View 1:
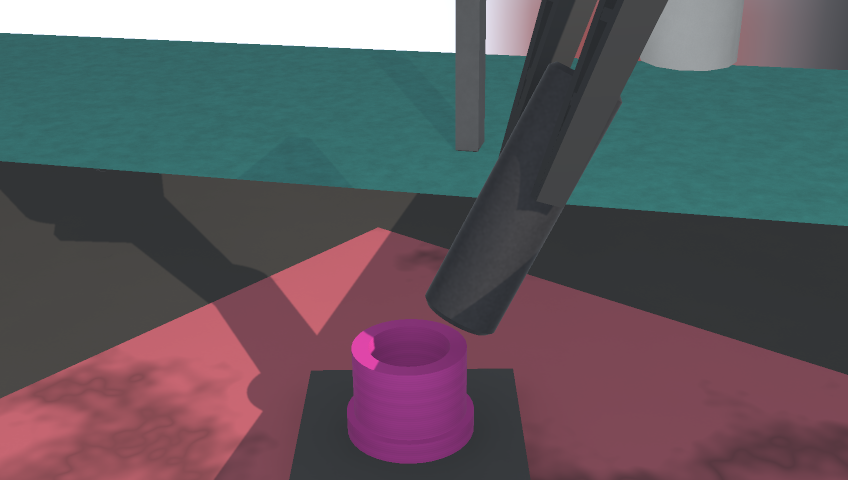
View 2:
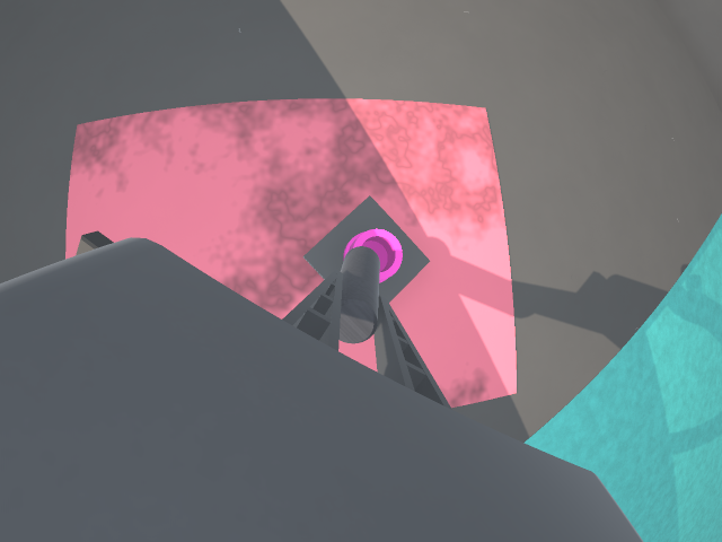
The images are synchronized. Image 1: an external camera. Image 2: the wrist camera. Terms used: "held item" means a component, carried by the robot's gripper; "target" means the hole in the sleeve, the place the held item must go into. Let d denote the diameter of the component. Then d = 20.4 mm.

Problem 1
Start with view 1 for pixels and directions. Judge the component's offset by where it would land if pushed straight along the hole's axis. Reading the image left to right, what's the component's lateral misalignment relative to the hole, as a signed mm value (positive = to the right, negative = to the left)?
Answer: +13 mm

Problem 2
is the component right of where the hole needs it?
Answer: yes

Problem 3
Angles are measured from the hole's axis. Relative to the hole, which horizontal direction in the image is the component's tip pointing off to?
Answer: Left

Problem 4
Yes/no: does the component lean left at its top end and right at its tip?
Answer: no

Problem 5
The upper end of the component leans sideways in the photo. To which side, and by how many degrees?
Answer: Right, 28°

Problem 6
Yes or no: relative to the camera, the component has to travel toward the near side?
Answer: No

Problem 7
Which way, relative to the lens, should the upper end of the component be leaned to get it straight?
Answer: Toward the lens
